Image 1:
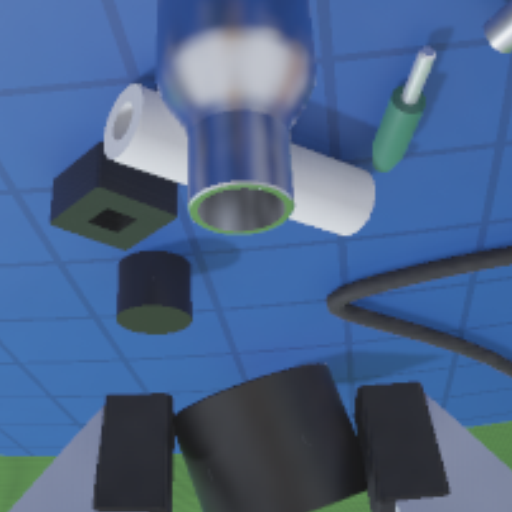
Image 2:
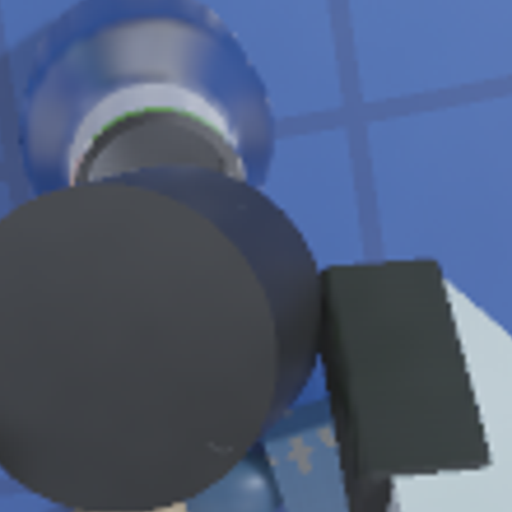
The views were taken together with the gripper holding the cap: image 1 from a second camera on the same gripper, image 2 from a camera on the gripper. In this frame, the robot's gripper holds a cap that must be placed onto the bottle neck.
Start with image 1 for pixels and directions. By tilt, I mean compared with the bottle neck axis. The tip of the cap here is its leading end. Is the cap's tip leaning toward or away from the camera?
It's leaning toward the camera.
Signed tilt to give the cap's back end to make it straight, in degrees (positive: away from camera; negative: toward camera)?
-9.0°
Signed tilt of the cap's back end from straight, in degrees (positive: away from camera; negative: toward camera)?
+9.0°
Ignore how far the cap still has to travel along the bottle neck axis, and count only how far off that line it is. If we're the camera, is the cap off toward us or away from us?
toward us
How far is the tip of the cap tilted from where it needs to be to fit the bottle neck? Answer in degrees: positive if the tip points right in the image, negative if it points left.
-17.4°
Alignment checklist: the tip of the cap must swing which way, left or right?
right
